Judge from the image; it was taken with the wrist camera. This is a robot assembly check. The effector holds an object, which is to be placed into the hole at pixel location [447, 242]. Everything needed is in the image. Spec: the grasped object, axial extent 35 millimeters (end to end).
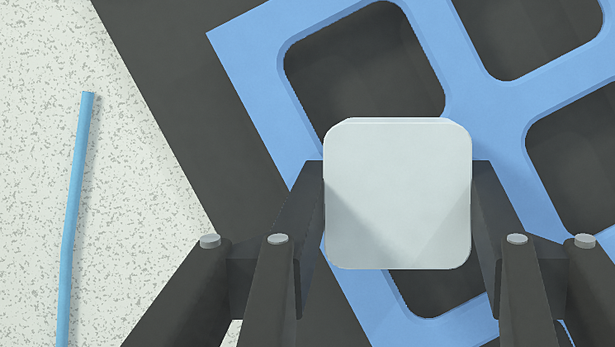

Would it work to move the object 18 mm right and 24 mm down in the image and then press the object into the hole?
Not yet. Swing the object's back end 2.6 degrees right, pivoting on its leading end. Twist it 27.2 degrees counterclockwise, as seen from its back end. Then make that move, and push it straight in.

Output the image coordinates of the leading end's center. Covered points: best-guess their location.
(397, 180)

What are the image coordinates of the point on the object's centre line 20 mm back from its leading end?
(397, 188)

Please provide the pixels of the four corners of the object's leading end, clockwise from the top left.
(335, 118), (459, 118), (458, 240), (336, 240)

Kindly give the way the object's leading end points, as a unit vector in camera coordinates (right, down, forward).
[0.00, -0.09, 1.00]

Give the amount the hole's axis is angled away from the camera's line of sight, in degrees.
13.4

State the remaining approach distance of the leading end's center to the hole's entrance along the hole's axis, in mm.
Unclear from nearly end-on: about 0 to 15 mm. A look from the side would help.

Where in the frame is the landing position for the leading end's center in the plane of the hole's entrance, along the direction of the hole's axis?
(396, 177)

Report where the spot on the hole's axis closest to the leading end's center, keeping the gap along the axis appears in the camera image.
(450, 247)

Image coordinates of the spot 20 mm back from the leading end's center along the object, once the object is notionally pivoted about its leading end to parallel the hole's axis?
(400, 187)
